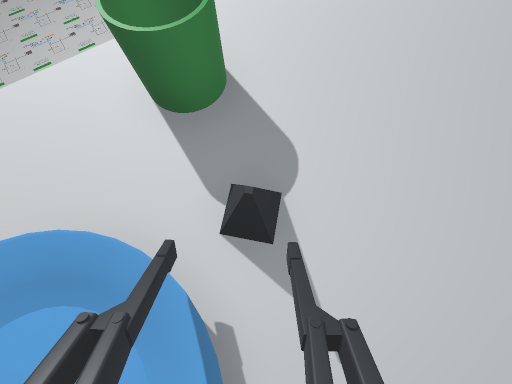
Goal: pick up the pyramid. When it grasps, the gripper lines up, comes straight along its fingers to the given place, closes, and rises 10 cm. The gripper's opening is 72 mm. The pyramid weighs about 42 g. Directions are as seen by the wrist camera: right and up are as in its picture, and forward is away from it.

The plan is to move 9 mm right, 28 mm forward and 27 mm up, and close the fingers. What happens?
It's held firmly, and lifts cleanly.

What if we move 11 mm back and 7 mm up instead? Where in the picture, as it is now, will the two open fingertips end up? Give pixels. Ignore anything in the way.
(169, 241) and (289, 244)

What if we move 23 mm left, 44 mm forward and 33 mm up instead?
(167, 196) and (252, 198)

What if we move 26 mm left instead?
(135, 248) and (246, 250)
